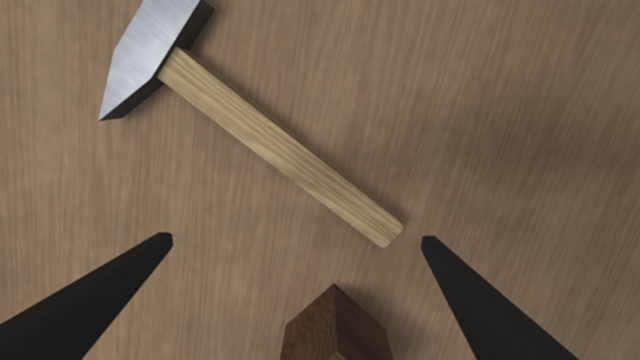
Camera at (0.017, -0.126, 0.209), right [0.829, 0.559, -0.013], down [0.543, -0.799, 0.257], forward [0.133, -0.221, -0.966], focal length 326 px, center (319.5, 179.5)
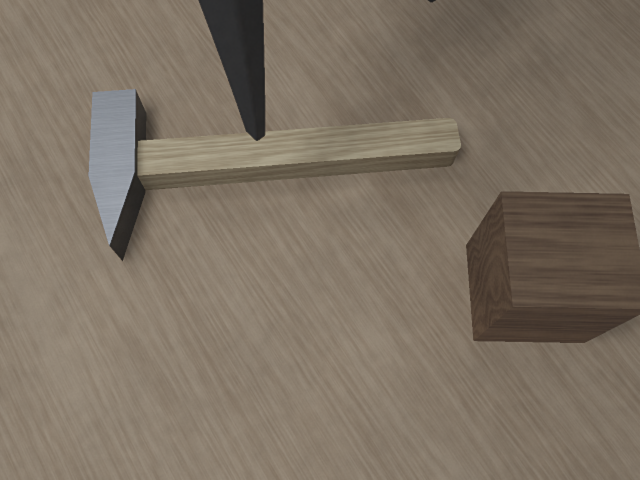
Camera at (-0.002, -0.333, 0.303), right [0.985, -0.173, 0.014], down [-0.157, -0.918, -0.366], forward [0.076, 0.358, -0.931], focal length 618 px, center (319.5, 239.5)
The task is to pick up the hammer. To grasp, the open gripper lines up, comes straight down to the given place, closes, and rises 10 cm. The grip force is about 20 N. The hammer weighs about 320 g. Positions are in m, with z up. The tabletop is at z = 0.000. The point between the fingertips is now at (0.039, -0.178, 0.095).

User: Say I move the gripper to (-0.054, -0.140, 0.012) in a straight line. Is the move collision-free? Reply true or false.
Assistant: false
